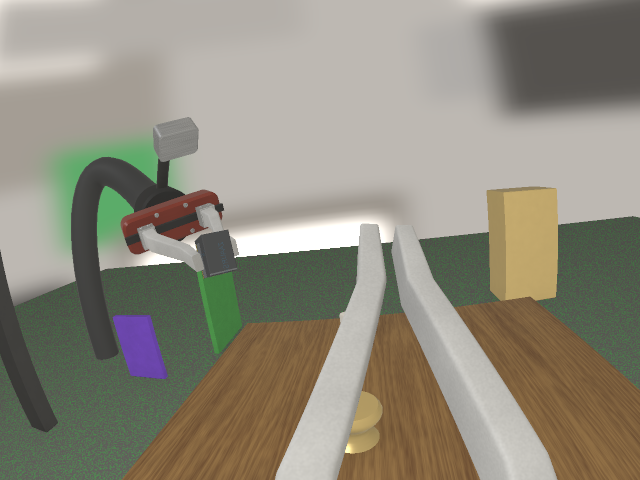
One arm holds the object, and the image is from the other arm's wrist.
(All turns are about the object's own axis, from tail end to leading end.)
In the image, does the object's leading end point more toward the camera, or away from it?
Toward
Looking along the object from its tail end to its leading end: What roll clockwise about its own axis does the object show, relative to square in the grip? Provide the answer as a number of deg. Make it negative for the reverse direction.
-9
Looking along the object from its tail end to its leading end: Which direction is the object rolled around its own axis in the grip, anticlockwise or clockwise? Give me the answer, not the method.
Anticlockwise
